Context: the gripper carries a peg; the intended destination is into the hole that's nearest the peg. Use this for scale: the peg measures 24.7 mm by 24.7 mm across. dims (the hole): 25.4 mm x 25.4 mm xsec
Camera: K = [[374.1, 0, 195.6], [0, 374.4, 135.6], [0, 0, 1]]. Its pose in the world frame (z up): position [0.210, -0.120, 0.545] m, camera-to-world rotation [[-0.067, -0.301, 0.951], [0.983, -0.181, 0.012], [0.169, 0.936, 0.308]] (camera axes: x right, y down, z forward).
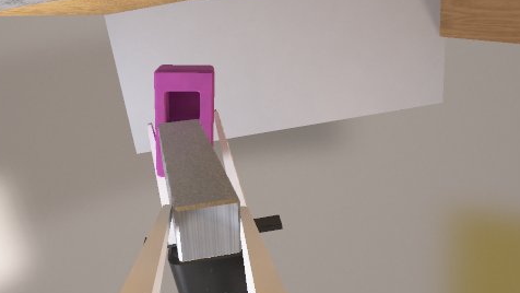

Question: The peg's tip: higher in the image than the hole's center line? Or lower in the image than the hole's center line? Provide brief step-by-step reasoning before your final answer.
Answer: Tip at [180, 139], hole at [182, 108]
Gap along the axis ≈ 56.2 mm
Pushed straight in, it lands at [185, 116]
Its miss has a component of 8.2 px down in the image
Scale that way ≈ 1.31 px/mm
Offset = 8.2 / 1.31 = 6.3 mm
Answer: Lower
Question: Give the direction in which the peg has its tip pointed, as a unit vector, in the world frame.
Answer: [0.99, -0.08, -0.08]
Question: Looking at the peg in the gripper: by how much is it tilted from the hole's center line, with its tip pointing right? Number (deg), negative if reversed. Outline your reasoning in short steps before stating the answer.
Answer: Tip at [180, 139]
50 mm back along its center line: [192, 178]
If it were straight, that would be at [172, 172]
The difference has a component of 19.5 px right
At about 2.09 px/mm, that's 19.5 / 2.09 = 9.3 mm
Its back end leans asin(9.3 / 50) = 11° that way, so its tip points left
Answer: -11
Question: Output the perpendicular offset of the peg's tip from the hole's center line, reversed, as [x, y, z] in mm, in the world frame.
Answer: [0.2, -1.1, -6.5]
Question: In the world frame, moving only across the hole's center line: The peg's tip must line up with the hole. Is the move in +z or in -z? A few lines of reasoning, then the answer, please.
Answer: Move right ≈ -2.2 mm, along [-0.10, 0.98, 0.17]
Move down in the image ≈ -6.2 mm, along [-0.01, -0.17, 0.99]
z: -2.2 × 0.17 + -6.2 × 0.99 = -6.5 mm
Answer: -z
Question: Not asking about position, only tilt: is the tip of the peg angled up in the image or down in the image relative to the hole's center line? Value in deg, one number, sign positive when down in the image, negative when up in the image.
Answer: -4
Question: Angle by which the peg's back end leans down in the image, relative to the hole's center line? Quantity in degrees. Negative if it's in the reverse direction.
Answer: +4
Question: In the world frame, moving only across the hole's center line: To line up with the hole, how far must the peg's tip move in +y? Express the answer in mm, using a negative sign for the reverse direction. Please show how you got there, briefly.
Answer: Move right ≈ -2.2 mm, along [-0.10, 0.98, 0.17]
Move down in the image ≈ -6.2 mm, along [-0.01, -0.17, 0.99]
y: -2.2 × 0.98 + -6.2 × -0.17 = -1.1 mm
Answer: -1.1
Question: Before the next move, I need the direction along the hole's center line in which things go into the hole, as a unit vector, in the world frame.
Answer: [1.00, 0.10, 0.02]
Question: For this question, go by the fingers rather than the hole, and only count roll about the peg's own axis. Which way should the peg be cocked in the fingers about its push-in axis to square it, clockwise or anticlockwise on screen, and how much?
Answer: clockwise, 4°
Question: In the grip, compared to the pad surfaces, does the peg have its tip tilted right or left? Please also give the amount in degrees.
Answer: Left, 11 degrees
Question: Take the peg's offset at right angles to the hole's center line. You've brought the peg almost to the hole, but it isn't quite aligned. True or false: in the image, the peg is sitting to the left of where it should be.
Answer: False
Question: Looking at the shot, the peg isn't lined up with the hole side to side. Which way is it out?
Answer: Right
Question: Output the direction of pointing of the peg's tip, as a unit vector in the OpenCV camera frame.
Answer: [-0.16, -0.36, 0.92]
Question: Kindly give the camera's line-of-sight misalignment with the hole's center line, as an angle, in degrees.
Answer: 14 degrees
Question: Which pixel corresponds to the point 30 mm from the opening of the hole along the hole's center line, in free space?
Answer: [179, 118]
